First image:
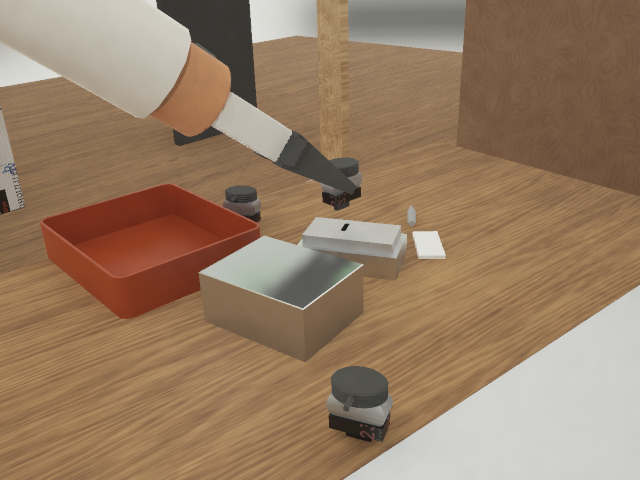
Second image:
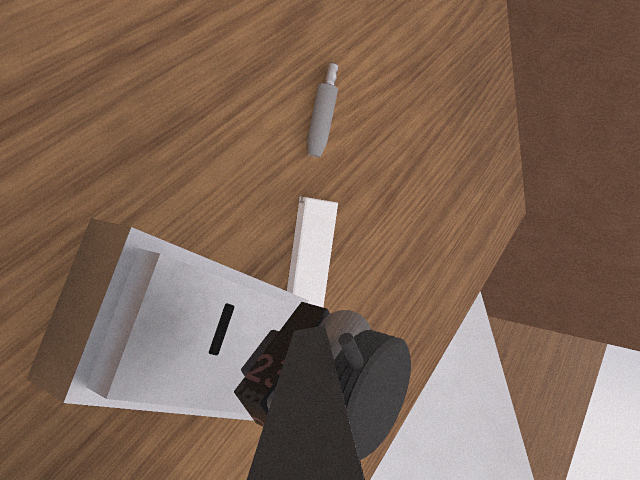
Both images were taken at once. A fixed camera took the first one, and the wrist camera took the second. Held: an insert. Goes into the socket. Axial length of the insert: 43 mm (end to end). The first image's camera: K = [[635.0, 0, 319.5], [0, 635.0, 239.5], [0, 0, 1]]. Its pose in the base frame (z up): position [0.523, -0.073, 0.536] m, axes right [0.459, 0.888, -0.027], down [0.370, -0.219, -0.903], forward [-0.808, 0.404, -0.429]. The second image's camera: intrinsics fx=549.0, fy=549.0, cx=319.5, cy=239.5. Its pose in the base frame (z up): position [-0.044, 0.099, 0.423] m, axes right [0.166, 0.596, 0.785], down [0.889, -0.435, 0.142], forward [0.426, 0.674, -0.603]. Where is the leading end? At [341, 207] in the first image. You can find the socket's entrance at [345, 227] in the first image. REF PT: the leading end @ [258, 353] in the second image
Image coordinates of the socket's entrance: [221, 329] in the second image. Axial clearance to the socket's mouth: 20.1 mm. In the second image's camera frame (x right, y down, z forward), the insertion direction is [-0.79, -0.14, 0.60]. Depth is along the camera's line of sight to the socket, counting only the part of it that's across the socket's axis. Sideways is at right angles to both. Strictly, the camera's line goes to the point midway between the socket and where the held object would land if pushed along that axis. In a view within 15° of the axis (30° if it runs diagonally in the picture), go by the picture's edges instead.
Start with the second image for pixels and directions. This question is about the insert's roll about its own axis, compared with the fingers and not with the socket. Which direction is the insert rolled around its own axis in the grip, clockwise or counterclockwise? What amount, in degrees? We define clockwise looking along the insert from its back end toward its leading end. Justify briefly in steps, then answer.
Across its leading end, its midline runs from [242, 373] to [273, 333]
Square in the fingers, that would run from [241, 370] to [275, 336]
So it's rolled about 11° counterclockwise
=> counterclockwise, 11°
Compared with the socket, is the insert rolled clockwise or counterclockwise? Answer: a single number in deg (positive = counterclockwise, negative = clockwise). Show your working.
Across its leading end, its midline runs from [242, 373] to [273, 333]
Matched to the socket, that would run from [250, 378] to [267, 327]
So it's rolled about 30° clockwise
=> -30
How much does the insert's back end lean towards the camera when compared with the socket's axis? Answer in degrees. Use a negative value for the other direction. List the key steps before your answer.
Leading end at [258, 353]
30 mm back along its center line: [339, 383]
If it were straight, that would be at [339, 382]
The difference has a component of 0.6 px away from the camera
At about 1.95 px/mm, that's 0.6 / 1.95 = 0.3 mm
Its back end leans asin(0.3 / 30) = 1° that way, so its leading end points towards the camera
=> -1
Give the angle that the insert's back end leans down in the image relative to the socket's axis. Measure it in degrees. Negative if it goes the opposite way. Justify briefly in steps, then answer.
Leading end at [258, 353]
30 mm back along its center line: [339, 383]
If it were straight, that would be at [339, 382]
The difference has a component of 0.0 px up in the image
At about 3.83 px/mm, that's 0.0 / 3.83 = 0.0 mm
Its back end leans asin(0.0 / 30) = 0° that way
=> 0
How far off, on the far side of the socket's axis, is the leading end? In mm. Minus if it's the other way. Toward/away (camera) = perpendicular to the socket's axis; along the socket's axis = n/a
-2.1
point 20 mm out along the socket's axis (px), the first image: [344, 207]
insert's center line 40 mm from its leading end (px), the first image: [341, 166]
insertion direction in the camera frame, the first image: [0.03, 0.90, 0.43]
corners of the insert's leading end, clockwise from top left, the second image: [271, 329], [275, 337], [245, 377], [240, 369]
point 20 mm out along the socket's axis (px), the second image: [266, 345]
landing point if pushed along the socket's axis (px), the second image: [214, 336]
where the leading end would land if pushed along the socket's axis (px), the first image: [342, 228]
